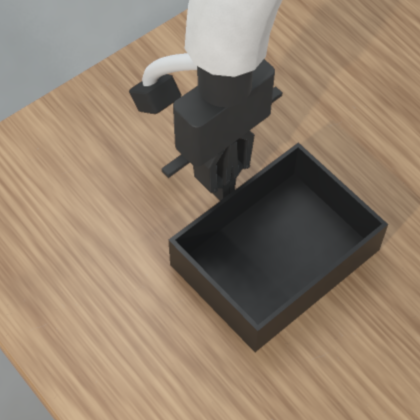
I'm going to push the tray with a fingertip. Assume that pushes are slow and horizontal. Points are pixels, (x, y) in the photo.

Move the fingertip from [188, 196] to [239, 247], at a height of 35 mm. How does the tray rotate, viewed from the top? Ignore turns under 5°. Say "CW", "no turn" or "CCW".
CCW
